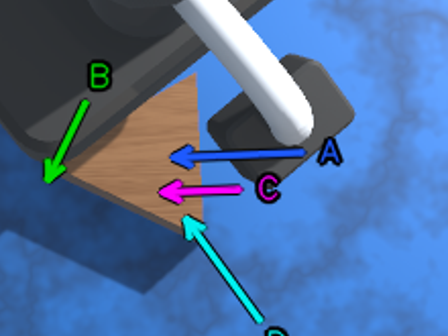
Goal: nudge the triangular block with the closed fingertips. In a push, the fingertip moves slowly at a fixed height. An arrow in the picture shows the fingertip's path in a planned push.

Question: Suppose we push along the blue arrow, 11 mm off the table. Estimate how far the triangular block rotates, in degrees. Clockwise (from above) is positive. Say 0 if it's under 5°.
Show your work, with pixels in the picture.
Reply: The push goes from (302, 152) to (173, 157).
In the picture, it goes mostly left.
The center of mass is at (146, 161).
The push's line passes through the center of mass.
Pushing left, through the center of mass, slides it with almost no turn.
Answer: 0
